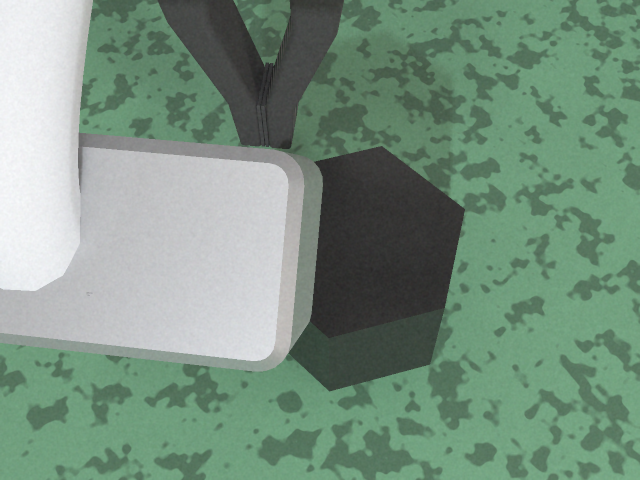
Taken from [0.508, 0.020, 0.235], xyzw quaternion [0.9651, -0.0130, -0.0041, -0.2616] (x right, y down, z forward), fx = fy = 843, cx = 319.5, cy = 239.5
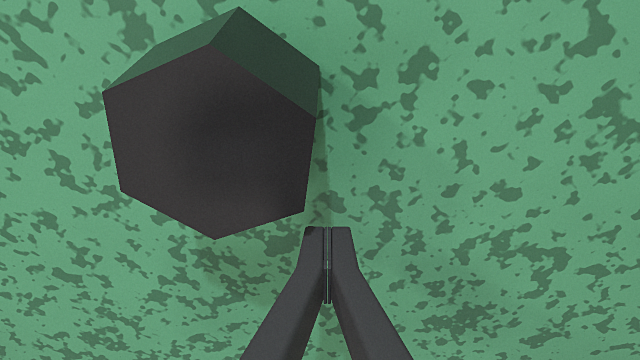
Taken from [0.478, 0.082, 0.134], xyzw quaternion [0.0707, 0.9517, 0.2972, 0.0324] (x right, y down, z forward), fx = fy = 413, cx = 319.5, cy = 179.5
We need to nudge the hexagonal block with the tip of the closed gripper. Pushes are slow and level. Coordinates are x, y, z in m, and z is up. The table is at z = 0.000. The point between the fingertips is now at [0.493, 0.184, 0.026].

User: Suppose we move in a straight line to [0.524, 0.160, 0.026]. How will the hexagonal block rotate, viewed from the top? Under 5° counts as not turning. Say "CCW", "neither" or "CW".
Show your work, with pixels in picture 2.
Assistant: The push goes from [327, 244] to [226, 199].
In picture 2, it goes mostly left.
The center of mass is at [226, 124]. Projected to the push's height, it's at [221, 135].
The push's line passes below the center of mass.
Pushing left, below the center of mass, turns it clockwise.
Answer: CW
